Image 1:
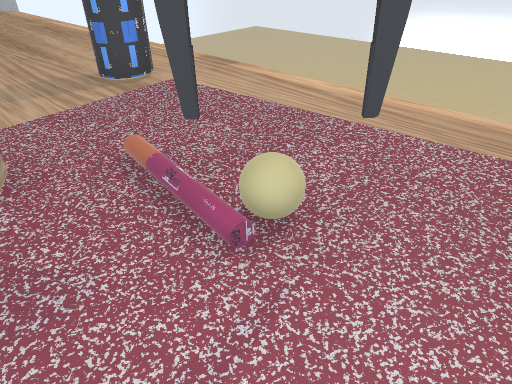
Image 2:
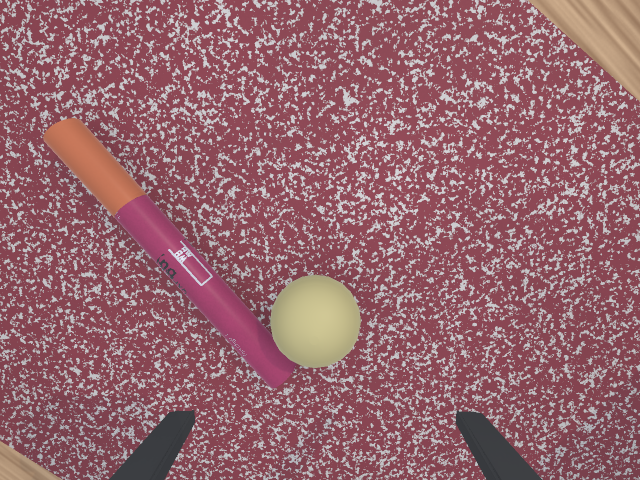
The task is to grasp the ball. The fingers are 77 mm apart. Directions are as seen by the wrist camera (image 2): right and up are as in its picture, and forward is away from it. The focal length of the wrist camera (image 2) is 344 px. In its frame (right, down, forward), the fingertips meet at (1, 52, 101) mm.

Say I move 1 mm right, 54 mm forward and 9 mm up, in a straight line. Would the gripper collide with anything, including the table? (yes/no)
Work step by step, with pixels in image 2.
Path of the gripper's tip: (324, 416) to (324, 334)
Height above the table: 63 mm to 8 mm
After 48 mm, a finger hits the marker at (234, 338).
Answer: yes
